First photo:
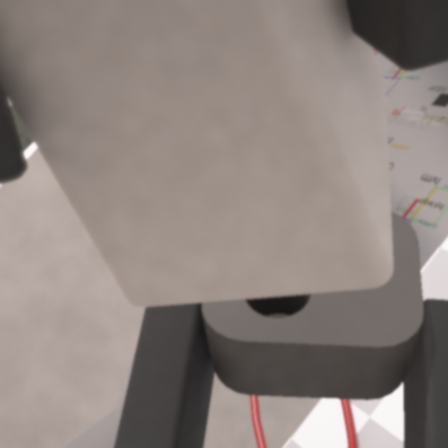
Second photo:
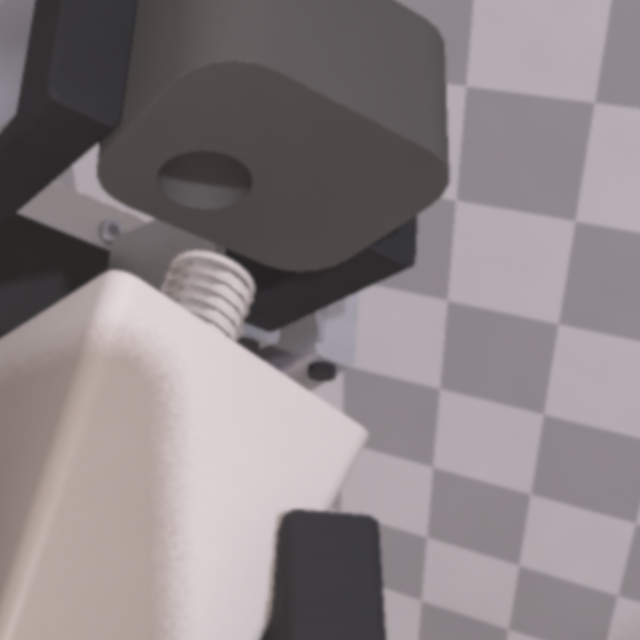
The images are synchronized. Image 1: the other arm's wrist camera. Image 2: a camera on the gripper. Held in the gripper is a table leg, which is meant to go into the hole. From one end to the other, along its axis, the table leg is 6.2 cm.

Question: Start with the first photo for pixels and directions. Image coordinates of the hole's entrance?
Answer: (277, 290)
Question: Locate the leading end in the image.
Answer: (290, 245)
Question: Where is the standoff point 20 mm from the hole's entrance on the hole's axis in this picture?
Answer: (275, 203)
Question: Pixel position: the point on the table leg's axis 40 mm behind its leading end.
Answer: (184, 20)
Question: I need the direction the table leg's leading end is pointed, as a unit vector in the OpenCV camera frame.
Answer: [0.19, 0.47, 0.86]
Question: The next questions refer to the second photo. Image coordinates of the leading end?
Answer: (214, 275)
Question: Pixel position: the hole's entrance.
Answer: (204, 180)
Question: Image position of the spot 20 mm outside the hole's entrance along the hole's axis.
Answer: (195, 337)
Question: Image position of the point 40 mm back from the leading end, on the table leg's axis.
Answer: (84, 607)
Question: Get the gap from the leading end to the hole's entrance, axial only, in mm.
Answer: 11 mm
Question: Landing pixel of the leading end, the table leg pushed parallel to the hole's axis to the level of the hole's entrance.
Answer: (218, 188)
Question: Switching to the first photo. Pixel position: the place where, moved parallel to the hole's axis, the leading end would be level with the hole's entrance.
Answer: (290, 291)
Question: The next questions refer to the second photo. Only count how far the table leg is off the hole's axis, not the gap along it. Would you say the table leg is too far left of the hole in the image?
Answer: No
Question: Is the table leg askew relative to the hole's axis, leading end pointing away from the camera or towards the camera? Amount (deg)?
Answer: Away, 0.4°
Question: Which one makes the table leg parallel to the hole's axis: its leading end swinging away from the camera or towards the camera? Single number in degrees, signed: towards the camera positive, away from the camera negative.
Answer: 0.4
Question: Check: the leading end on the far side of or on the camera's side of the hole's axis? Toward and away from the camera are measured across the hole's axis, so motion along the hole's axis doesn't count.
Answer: Far side
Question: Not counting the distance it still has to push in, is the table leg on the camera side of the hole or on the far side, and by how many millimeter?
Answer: On the far side, 1 mm.
